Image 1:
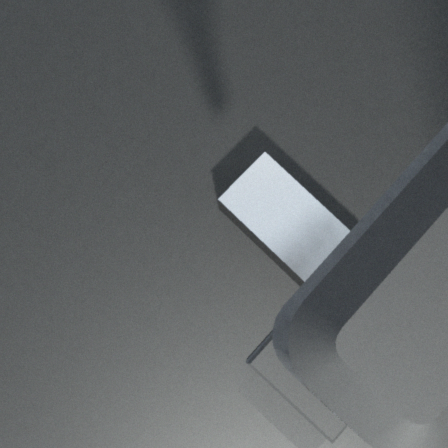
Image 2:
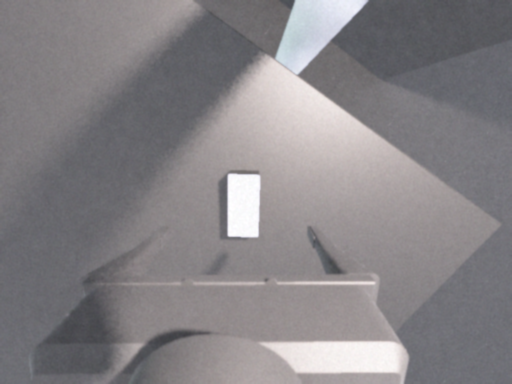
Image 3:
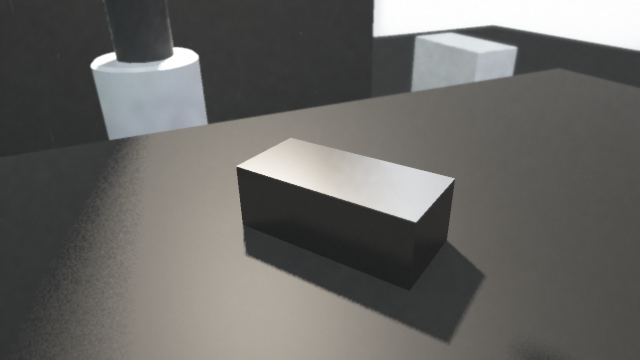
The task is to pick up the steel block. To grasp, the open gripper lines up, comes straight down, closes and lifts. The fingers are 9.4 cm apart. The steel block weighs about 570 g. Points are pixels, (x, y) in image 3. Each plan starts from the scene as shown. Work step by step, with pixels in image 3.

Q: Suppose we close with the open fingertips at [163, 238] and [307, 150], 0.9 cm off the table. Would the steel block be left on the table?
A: Way in: clear.
Between the pads: nothing. They close 0.5 cm to the side of it.
Answer: Yes

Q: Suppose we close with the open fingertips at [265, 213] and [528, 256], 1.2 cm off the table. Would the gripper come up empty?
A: Way in: a finger hits the steel block at [265, 175].
Answer: Yes.

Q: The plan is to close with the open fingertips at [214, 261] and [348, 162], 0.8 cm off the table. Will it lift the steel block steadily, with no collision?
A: Way in: clear.
The fingers overlap it by 2.0 cm from their tips.
Width at the pads: 3.4 cm
Once gripped, the pads press on it head-on.
Weight: about 570 g
Center of mass: [341, 203], 2.3 cm horizontally from the middle of where it's gripped
The pads can hold that.
Answer: Yes

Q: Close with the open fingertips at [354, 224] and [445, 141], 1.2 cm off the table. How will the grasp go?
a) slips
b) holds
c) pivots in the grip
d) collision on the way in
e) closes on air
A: Way in: a finger hits the steel block at [363, 192].
Answer: d

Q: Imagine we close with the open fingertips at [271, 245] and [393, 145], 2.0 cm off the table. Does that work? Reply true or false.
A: Way in: clear.
The fingers overlap it by 0.7 cm from their tips.
Width at the pads: 3.4 cm
Once gripped, the pads press on it head-on.
Weight: about 570 g
Center of mass: [341, 203], 0.1 cm horizontally from the middle of where it's gripped
The pads can hold that.
Answer: true
